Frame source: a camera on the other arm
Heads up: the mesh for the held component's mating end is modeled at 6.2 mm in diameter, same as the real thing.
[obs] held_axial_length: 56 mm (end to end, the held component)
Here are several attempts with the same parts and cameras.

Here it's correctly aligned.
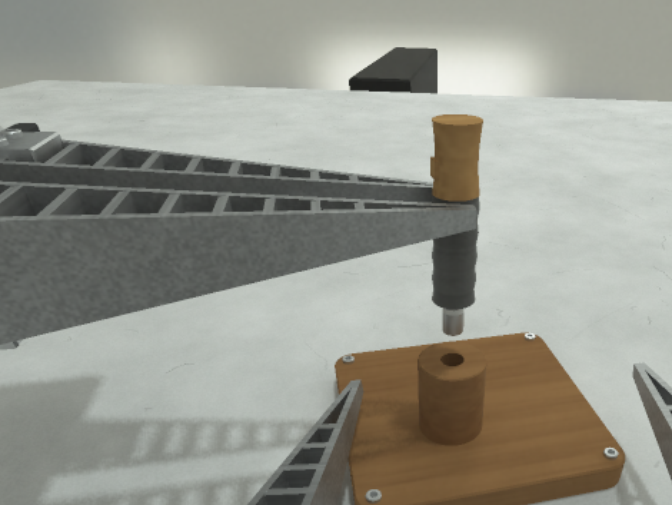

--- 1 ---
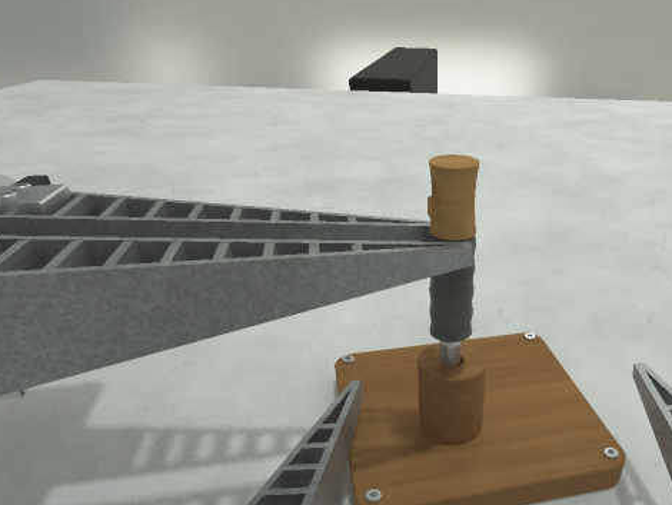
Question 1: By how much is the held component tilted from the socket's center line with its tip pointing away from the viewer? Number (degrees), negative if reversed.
0
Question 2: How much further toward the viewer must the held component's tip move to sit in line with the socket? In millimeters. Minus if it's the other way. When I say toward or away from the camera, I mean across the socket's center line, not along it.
-3.7
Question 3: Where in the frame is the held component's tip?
x=450, y=360
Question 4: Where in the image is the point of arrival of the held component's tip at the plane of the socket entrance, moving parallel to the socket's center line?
x=450, y=366
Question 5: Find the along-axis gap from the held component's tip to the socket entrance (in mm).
2.0 mm

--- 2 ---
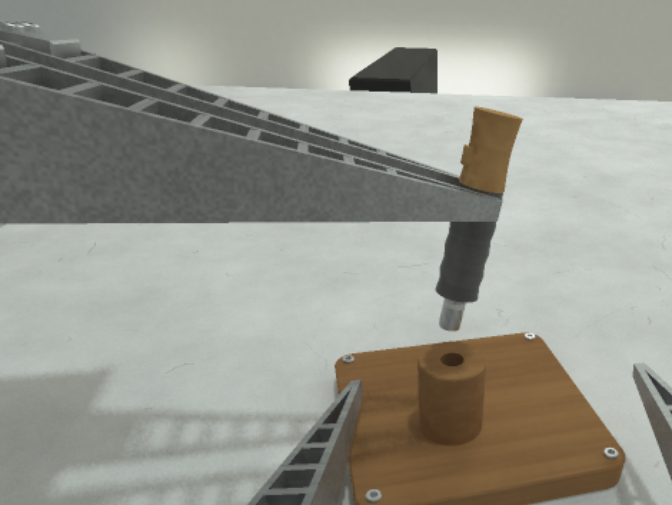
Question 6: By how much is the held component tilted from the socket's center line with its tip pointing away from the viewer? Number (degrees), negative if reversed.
-6
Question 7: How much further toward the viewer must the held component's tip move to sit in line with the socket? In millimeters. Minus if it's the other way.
-1.3
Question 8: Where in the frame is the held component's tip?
x=449, y=326
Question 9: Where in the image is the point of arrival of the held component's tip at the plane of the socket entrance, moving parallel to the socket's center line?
x=448, y=361
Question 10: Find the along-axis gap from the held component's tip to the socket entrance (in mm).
12.3 mm

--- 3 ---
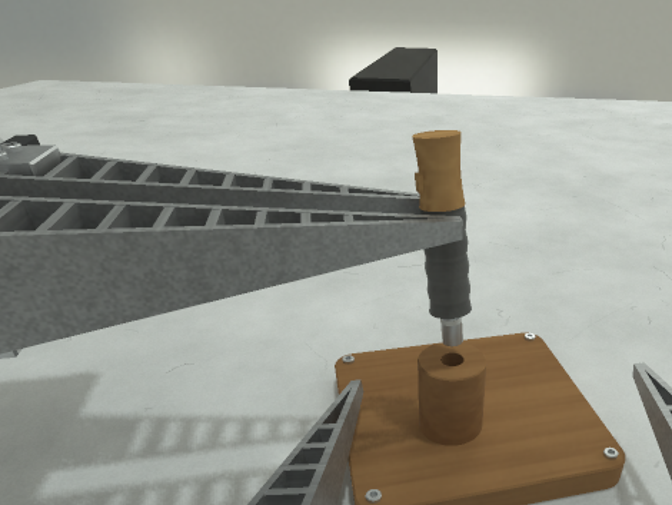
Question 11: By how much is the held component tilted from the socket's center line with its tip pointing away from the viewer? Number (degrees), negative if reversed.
-4
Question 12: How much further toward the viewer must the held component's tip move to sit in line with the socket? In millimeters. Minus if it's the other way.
-0.4
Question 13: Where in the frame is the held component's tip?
x=452, y=341
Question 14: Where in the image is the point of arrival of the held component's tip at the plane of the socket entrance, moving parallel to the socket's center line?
x=452, y=360
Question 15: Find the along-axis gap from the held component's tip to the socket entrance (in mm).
6.6 mm

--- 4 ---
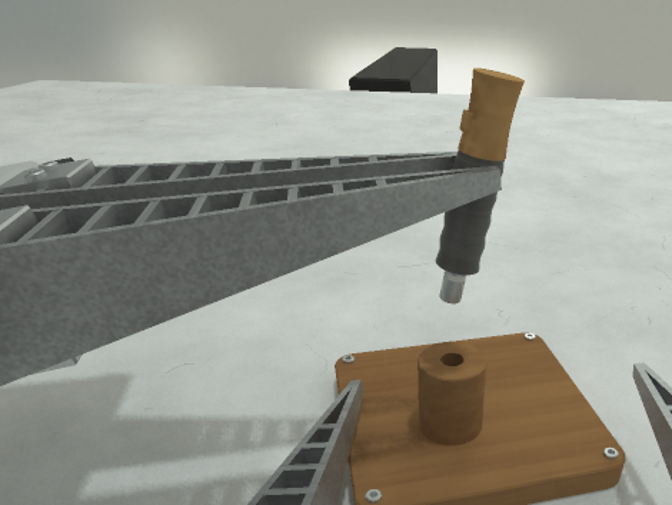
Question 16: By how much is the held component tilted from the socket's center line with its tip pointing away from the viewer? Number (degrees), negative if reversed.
-1
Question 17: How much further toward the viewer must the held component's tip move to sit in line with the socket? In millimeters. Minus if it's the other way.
1.3
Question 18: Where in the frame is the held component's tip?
x=450, y=298
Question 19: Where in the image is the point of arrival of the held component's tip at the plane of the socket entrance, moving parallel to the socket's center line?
x=449, y=357
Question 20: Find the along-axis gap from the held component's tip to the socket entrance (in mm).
19.9 mm
